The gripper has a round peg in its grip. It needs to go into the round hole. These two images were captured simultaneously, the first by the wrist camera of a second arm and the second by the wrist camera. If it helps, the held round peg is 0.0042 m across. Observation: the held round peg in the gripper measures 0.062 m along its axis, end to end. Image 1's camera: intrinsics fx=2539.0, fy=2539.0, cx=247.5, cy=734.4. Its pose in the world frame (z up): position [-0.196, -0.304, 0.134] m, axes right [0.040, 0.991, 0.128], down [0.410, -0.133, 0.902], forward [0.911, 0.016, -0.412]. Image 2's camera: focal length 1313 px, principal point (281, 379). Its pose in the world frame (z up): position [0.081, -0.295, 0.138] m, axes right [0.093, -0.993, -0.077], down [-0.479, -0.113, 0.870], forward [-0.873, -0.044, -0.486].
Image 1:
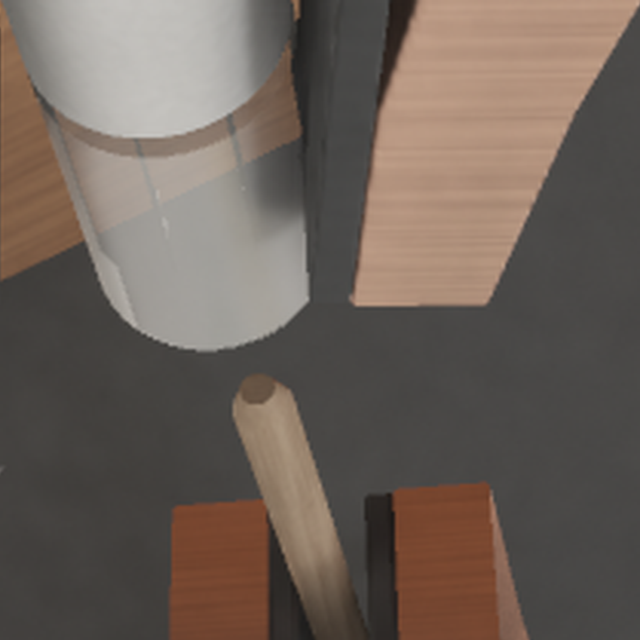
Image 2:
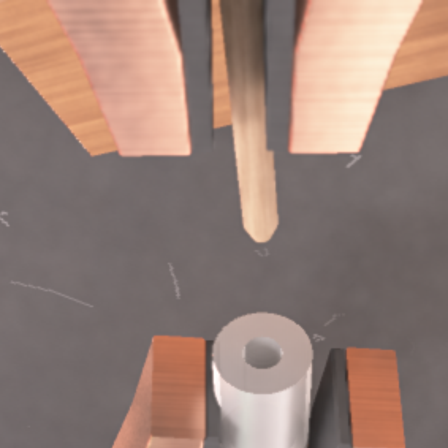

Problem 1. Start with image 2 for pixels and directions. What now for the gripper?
Tilt the round peg's back end 3° right and 3° away from the camera, pivoting on its tip. Move the round peg 1.9 mm toward the camera. Then slide it straight in.
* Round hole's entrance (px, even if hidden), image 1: (213, 242)
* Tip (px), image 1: (257, 389)
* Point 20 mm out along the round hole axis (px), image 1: (252, 397)
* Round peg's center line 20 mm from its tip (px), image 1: (303, 523)
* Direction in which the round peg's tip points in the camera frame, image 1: [-0.17, -0.37, -0.91]
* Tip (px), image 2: (261, 234)
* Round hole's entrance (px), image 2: (262, 352)
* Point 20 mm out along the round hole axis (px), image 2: (262, 260)
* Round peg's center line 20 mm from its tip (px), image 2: (251, 125)
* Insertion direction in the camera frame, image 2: [-0.01, 0.56, 0.83]
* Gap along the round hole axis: 22.6 mm
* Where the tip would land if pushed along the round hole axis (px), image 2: (261, 341)
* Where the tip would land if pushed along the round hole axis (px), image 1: (212, 213)
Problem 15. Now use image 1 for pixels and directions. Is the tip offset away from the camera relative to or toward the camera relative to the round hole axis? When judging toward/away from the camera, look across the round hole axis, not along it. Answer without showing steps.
Away
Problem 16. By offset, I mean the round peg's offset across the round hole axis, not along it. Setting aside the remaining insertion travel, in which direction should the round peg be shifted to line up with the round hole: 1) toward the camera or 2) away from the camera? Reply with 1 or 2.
1
